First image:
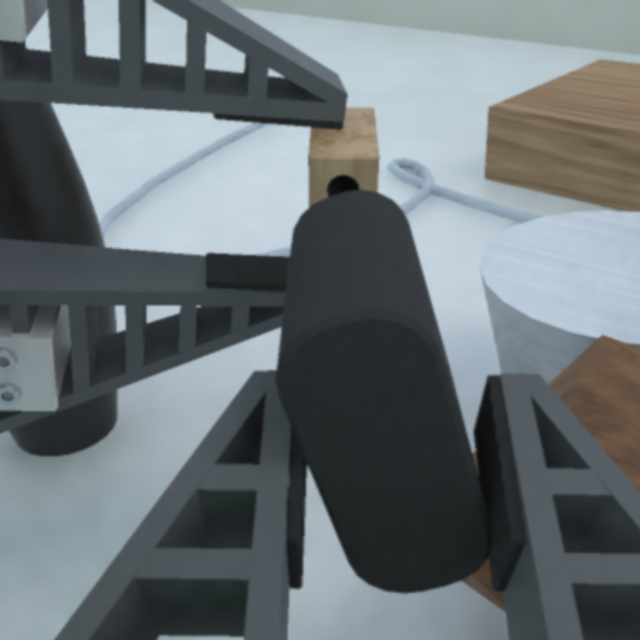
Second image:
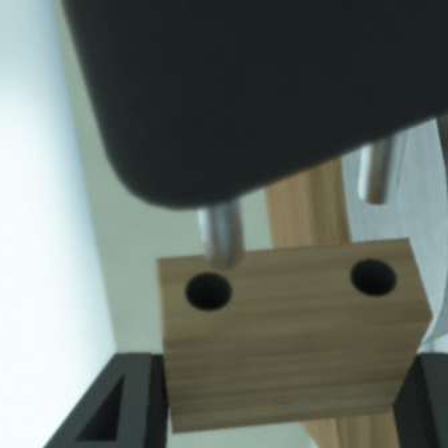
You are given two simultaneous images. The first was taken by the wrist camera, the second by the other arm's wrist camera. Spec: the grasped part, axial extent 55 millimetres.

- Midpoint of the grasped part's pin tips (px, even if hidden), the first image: [369, 264]
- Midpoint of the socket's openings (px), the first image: [342, 242]
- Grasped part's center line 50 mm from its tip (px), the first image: [388, 443]
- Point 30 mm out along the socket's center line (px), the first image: [342, 341]
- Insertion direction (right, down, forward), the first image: [0.00, -0.57, 0.82]
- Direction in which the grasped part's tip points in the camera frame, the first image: [-0.01, -0.49, 0.87]
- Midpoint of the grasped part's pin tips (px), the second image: [302, 224]
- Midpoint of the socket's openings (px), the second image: [291, 284]
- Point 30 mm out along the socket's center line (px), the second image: [326, 61]
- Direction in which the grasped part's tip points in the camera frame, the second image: [0.08, 0.53, 0.84]
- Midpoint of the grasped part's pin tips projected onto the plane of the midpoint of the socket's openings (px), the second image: [298, 252]
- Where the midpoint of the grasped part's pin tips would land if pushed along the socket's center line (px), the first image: [368, 251]
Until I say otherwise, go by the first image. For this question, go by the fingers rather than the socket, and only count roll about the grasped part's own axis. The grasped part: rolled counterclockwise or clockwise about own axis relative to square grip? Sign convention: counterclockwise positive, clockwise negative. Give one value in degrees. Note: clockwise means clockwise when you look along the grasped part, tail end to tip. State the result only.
18.3
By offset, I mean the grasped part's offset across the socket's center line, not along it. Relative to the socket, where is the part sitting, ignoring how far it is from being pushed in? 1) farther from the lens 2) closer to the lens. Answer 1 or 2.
1
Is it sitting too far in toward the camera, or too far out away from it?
Too far out away from it
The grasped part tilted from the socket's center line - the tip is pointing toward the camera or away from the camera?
Away
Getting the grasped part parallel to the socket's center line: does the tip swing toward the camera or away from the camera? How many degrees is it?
Toward, 5.3°
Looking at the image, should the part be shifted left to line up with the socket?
Yes
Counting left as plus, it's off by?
-4.4 mm
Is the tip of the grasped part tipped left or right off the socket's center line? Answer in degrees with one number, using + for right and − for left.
-0.8
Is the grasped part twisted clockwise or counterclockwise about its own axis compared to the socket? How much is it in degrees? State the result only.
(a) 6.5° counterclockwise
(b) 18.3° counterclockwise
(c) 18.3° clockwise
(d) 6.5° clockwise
b
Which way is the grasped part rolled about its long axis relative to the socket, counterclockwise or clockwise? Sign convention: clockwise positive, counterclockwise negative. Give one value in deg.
-18.3
